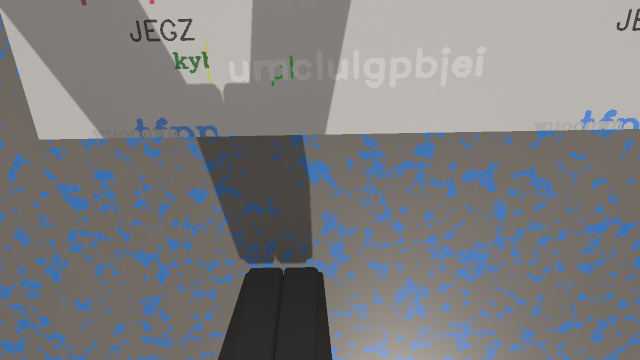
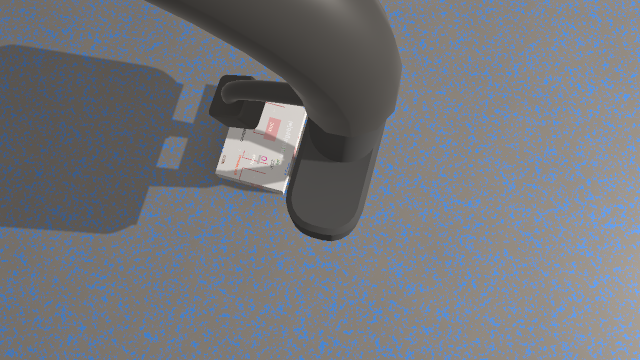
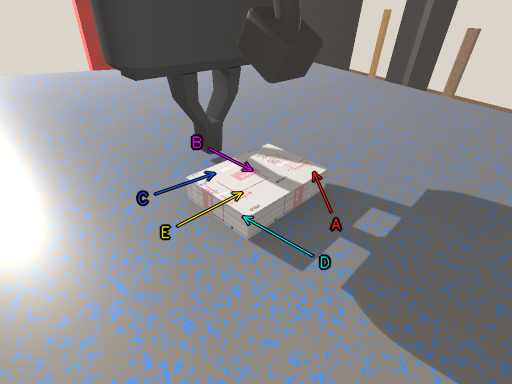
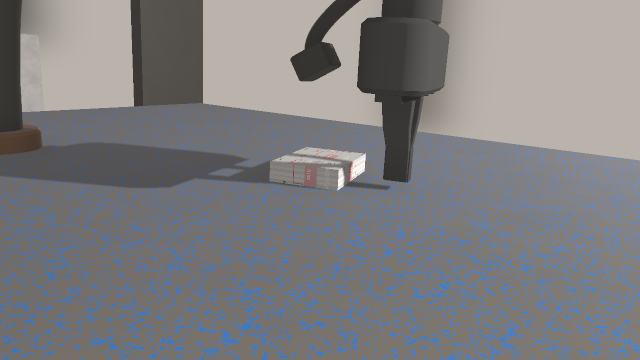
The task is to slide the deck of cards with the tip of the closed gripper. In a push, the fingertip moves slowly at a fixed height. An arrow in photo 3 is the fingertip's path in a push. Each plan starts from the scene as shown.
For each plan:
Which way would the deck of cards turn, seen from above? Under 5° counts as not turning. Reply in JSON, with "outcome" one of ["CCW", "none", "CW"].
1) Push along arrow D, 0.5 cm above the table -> {"outcome": "CW"}
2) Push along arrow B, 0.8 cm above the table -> {"outcome": "CW"}
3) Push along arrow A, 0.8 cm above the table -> {"outcome": "CCW"}
